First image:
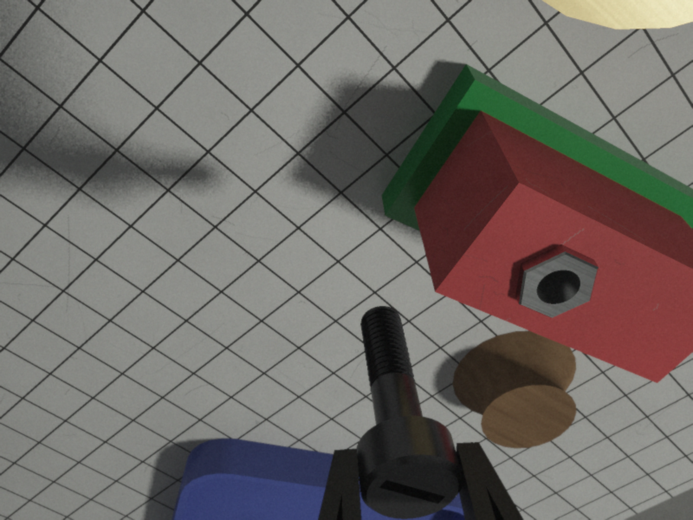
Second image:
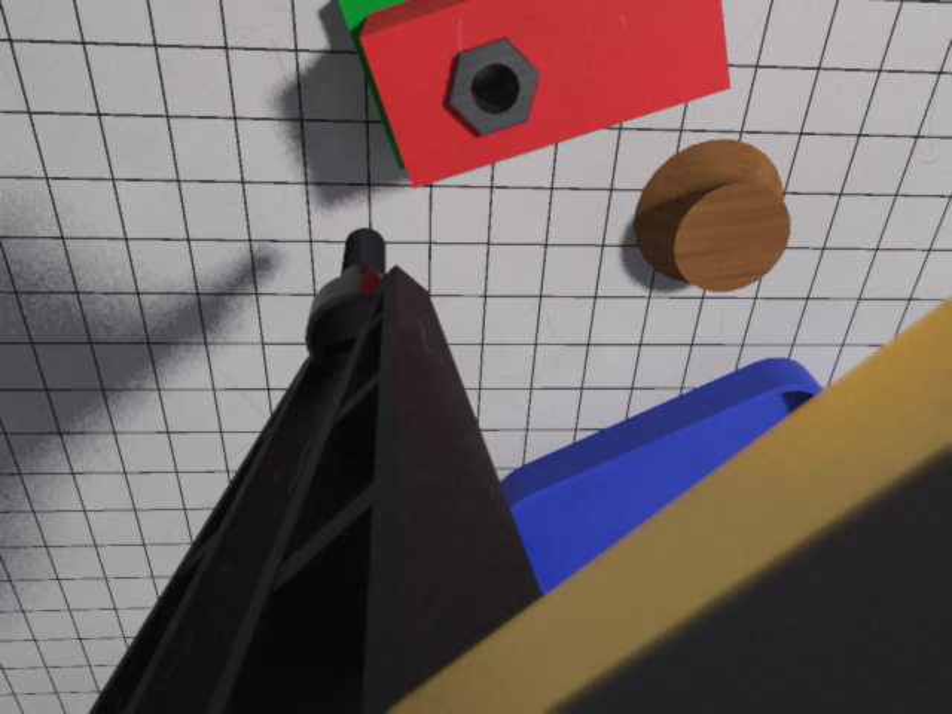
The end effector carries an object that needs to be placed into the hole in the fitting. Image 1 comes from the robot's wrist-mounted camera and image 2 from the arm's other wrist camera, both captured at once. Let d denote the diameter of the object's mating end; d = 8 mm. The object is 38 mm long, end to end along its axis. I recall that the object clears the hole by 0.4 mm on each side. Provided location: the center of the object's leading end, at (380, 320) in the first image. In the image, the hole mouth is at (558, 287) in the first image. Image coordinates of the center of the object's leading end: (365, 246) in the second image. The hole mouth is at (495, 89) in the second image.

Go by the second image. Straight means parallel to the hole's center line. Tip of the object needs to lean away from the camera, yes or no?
No

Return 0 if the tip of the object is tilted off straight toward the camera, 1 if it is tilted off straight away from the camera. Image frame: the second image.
1

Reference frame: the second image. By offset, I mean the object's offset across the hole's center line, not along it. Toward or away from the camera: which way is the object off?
Away from the camera

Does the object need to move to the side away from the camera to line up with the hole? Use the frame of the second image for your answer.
No

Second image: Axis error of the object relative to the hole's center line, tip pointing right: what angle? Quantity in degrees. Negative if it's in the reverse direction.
-2

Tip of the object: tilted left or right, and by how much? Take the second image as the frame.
Left by 2°
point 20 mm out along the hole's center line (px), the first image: (593, 357)
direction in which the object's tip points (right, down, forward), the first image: [-0.08, -0.59, 0.81]
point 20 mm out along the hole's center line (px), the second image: (507, 116)
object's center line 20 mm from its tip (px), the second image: (362, 290)
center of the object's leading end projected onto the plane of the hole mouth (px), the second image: (367, 233)
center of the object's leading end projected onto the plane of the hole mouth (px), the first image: (377, 298)
